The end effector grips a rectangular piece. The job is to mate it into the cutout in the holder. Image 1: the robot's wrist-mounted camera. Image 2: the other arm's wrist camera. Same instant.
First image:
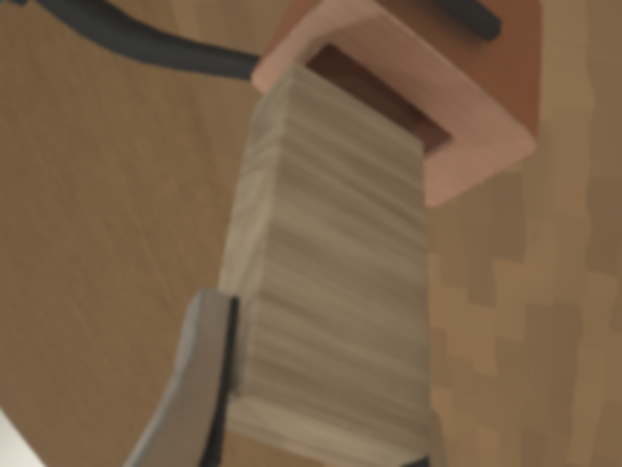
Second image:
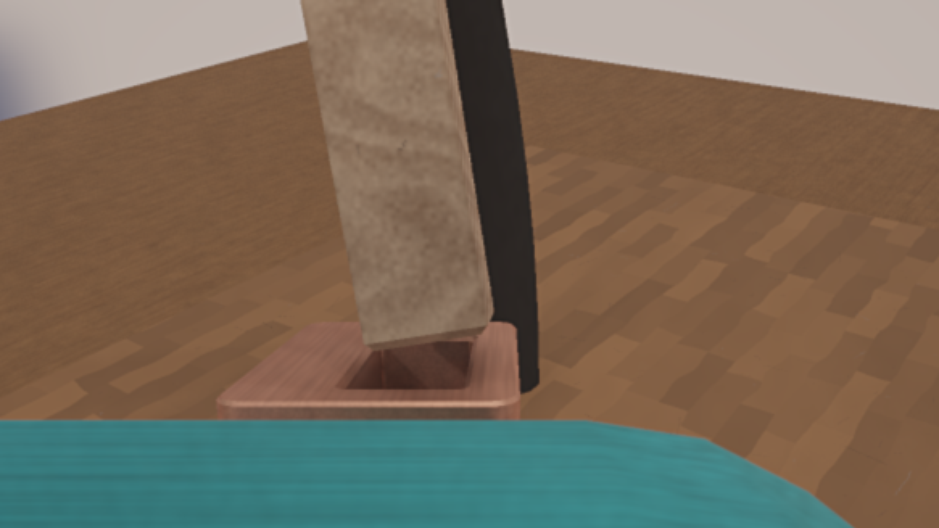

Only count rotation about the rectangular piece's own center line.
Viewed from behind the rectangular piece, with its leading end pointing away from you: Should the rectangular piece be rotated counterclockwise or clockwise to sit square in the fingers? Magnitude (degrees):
0.5° clockwise
